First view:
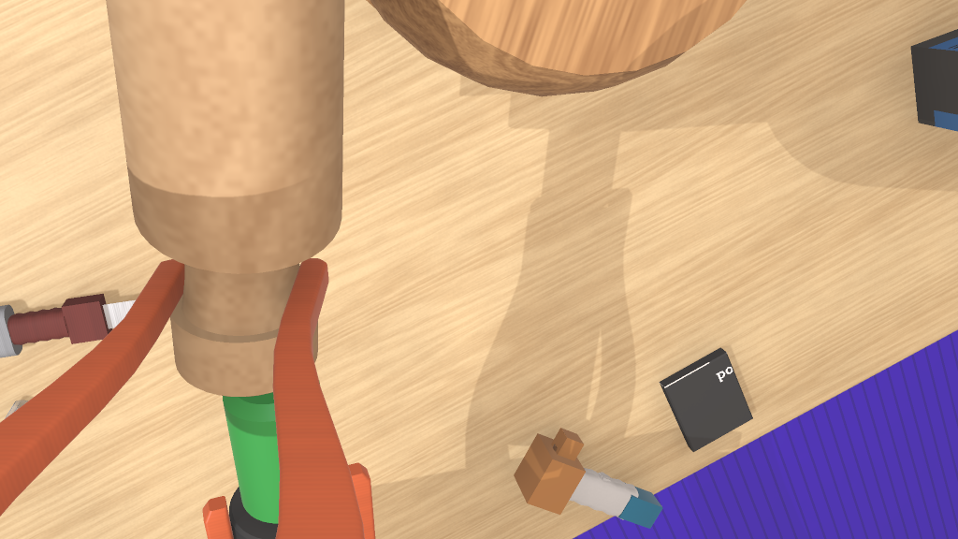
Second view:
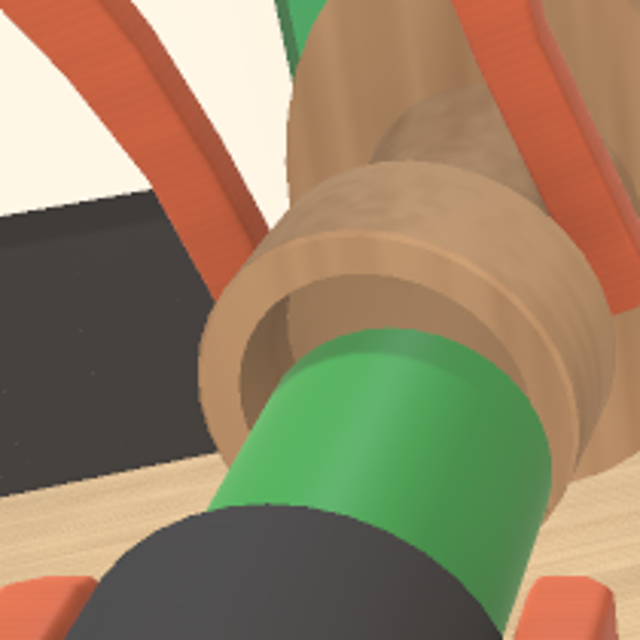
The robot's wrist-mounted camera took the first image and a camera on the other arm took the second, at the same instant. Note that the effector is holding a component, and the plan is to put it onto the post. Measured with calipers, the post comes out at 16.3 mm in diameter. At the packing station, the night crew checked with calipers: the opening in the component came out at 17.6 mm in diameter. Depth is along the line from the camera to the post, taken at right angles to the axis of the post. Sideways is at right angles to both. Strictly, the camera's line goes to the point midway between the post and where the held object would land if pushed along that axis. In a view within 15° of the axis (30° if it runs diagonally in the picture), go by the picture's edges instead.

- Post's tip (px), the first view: (270, 381)
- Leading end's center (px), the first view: (248, 354)
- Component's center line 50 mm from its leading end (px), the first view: (231, 56)
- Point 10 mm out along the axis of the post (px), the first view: (263, 332)
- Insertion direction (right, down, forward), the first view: [0.00, 0.87, 0.50]
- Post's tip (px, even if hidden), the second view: (414, 445)
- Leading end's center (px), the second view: (386, 410)
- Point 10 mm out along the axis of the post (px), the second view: (447, 370)
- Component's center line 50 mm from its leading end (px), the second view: (579, 98)
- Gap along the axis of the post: 5.9 mm
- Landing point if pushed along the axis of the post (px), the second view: (365, 455)
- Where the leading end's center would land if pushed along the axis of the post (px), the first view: (252, 382)
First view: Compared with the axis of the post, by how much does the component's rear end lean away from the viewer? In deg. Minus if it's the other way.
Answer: -2
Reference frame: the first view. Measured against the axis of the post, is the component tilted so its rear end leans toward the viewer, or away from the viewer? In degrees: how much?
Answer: Toward, 2°
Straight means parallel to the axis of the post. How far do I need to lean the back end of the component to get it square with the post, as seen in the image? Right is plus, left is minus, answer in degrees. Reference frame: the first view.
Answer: -5°
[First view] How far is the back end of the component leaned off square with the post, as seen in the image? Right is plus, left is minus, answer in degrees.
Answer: 5°
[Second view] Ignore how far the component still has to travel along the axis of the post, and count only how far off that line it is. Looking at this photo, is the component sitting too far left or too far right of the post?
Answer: It's sitting too far left.
